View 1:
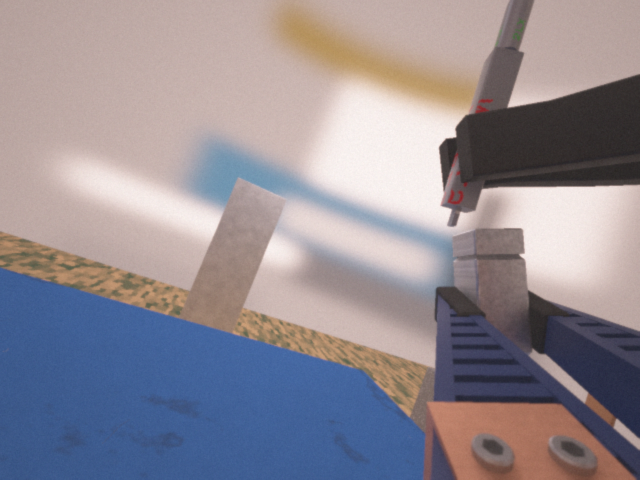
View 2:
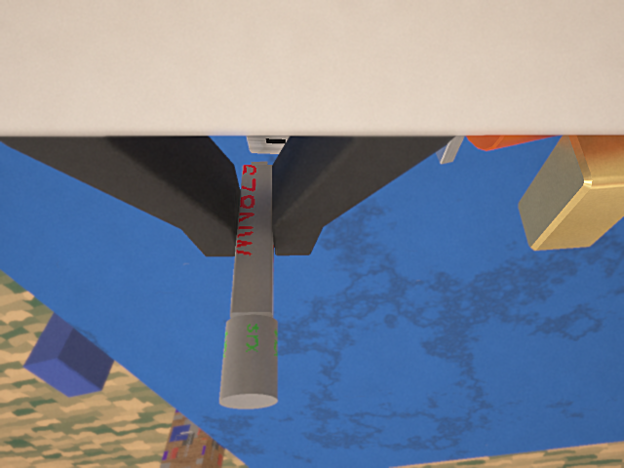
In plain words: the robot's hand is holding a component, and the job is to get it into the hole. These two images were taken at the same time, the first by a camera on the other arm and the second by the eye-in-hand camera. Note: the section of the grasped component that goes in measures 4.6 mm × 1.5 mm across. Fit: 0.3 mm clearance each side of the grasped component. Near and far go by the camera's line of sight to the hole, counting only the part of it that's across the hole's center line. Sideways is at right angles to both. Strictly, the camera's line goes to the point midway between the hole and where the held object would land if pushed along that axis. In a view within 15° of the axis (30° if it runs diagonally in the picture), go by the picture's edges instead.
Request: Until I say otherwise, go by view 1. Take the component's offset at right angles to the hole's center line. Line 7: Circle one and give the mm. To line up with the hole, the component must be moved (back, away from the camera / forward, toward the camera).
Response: Forward, toward the camera, 2 mm
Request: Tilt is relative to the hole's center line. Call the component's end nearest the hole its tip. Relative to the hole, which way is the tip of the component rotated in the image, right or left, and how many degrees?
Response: Left, 19 degrees
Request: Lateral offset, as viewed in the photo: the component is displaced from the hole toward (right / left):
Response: Left
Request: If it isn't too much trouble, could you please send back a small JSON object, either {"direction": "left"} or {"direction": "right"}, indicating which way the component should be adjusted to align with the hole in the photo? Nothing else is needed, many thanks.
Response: {"direction": "right"}
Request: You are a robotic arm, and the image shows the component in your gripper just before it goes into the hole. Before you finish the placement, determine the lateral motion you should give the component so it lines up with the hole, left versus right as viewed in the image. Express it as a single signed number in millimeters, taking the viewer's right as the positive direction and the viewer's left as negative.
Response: +8 mm
